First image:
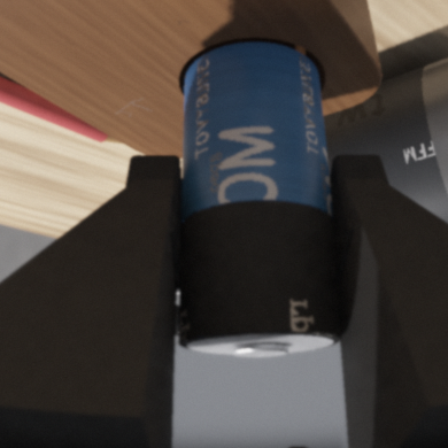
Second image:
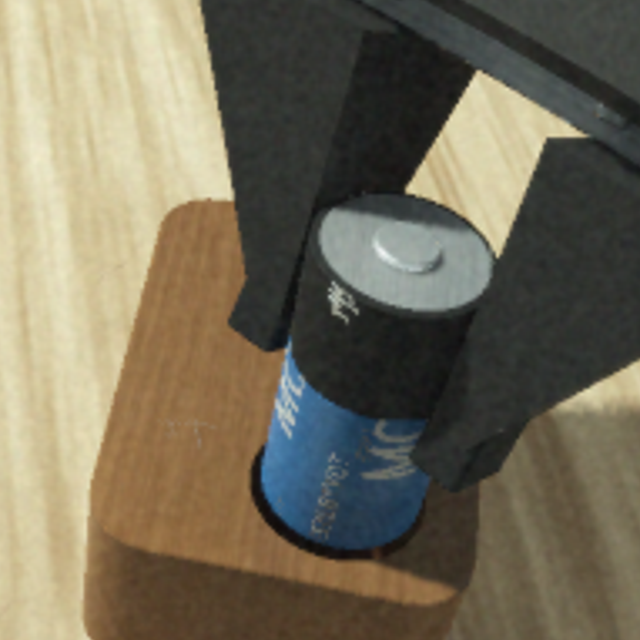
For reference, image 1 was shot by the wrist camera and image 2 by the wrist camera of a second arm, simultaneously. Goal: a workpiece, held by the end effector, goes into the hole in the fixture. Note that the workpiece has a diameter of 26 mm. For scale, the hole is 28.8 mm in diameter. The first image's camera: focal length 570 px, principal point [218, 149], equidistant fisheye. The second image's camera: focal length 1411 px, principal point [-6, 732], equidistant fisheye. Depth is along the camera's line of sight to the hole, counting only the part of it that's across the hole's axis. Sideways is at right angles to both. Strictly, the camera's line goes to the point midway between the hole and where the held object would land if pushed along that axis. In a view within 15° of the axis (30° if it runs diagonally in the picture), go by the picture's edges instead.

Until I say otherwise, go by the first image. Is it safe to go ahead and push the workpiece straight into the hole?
Yes. It's lined up and straight, so guide it straight in.
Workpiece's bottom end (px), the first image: [251, 81]
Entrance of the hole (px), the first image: [252, 83]
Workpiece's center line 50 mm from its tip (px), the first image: [260, 346]
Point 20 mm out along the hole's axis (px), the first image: [255, 176]
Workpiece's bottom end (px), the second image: [341, 485]
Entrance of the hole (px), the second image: [338, 488]
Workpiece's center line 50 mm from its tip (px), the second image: [406, 249]
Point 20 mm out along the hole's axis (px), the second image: [362, 404]
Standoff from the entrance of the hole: 0.2 mm
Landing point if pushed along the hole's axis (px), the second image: [341, 485]
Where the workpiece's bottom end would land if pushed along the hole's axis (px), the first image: [251, 81]
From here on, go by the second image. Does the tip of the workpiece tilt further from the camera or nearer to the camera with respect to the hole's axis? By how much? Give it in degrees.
Further, 0.1°
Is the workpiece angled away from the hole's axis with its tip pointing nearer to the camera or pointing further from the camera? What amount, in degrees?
Further, 0.1°
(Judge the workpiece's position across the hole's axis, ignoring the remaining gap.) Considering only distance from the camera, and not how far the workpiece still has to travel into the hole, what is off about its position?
It is too far from the camera
